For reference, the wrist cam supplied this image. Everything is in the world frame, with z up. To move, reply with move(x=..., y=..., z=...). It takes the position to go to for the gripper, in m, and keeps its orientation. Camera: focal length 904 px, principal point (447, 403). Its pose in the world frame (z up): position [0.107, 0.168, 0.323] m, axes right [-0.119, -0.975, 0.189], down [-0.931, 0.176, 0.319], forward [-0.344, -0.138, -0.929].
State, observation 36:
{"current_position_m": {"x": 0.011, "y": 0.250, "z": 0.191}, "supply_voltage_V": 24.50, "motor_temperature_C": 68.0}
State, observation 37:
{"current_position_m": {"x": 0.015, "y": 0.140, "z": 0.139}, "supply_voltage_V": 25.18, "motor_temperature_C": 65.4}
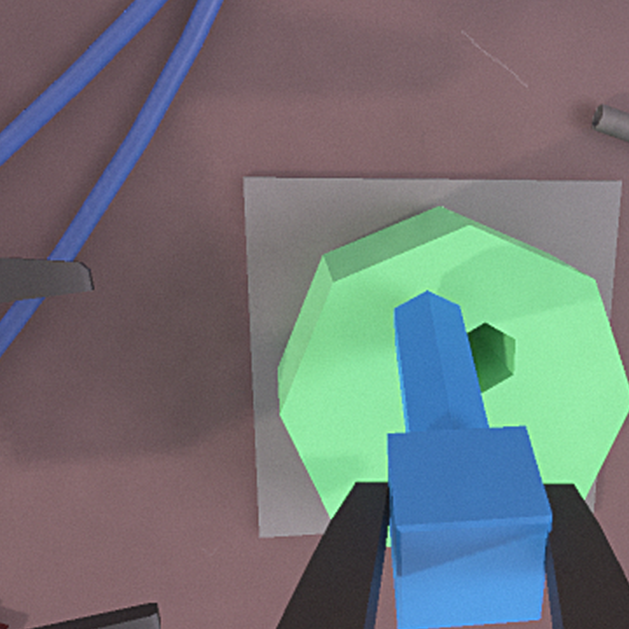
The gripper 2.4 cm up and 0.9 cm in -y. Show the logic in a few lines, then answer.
Now at {"x": 0.015, "y": 0.140, "z": 0.139}
Move by {"x": 0.000, "y": -0.009, "z": 0.024}
x: 0.015 + 0.000 = 0.015
y: 0.140 - 0.009 = 0.131
z: 0.139 + 0.024 = 0.163
Answer: move(x=0.015, y=0.131, z=0.163)

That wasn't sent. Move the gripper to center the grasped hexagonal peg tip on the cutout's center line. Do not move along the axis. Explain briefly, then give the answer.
Now at {"x": 0.015, "y": 0.140, "z": 0.139}
Move by {"x": -0.017, "y": -0.018, "z": 0.000}
x: 0.015 - 0.017 = -0.002
y: 0.140 - 0.018 = 0.122
z: 0.139 + 0.000 = 0.139
Answer: move(x=-0.002, y=0.122, z=0.139)
